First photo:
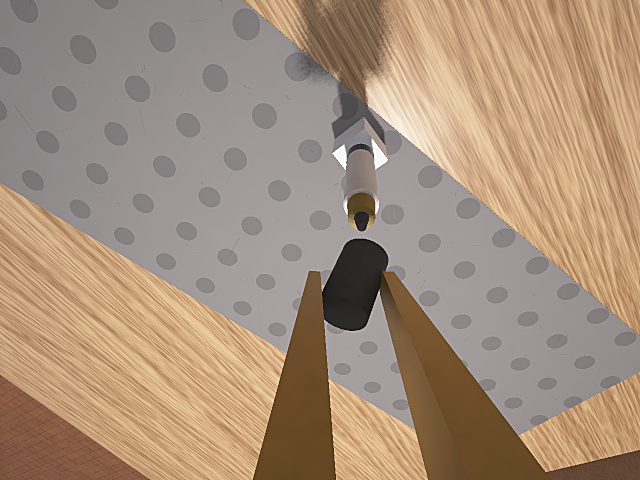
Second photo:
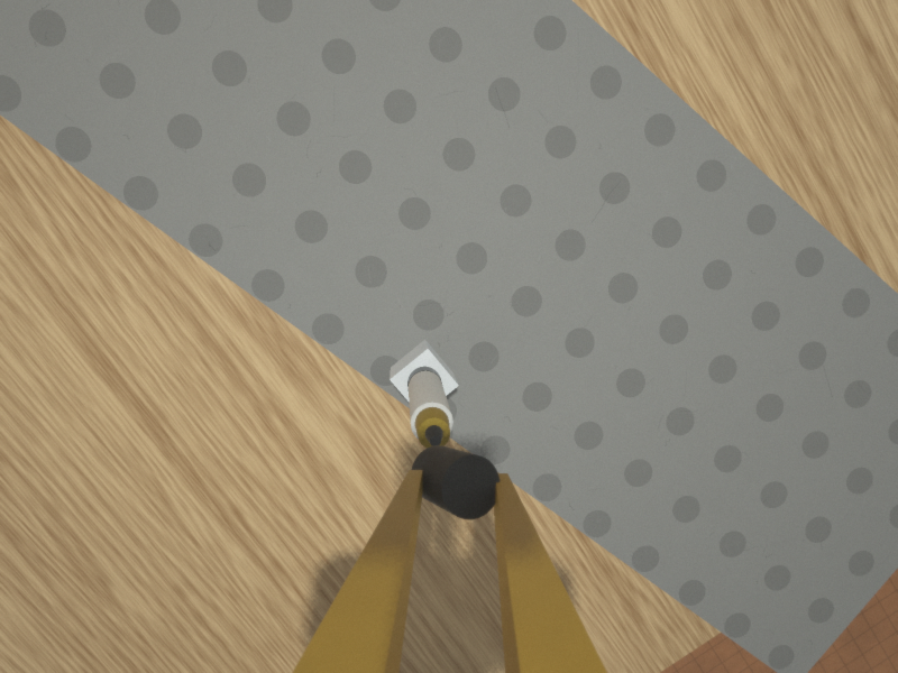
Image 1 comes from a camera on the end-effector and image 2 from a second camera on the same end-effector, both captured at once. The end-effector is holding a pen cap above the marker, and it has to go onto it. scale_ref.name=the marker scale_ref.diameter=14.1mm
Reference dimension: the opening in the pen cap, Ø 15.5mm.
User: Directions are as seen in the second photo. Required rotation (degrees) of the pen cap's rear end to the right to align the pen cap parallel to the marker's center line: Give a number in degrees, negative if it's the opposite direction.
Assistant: -18

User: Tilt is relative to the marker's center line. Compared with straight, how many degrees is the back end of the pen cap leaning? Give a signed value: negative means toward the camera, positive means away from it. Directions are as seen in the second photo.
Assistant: -10°

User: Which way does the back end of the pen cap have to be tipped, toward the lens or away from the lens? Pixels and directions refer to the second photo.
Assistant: Away from the lens

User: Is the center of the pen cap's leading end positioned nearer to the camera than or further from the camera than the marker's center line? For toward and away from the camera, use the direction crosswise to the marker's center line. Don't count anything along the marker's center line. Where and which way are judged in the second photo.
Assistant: further
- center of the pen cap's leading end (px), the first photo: (365, 255)
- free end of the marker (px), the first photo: (361, 227)
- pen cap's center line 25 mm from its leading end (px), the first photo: (344, 305)
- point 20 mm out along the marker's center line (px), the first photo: (362, 251)
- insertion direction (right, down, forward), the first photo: [0.08, -0.50, 0.86]
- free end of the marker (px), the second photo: (435, 441)
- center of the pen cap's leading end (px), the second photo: (437, 473)
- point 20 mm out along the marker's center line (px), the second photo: (439, 460)
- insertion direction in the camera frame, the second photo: [-0.08, -0.15, 0.99]
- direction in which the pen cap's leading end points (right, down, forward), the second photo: [-0.36, 0.08, 0.93]
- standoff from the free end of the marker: 2.64 cm
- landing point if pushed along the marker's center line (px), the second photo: (432, 446)
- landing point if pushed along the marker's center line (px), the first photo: (364, 223)
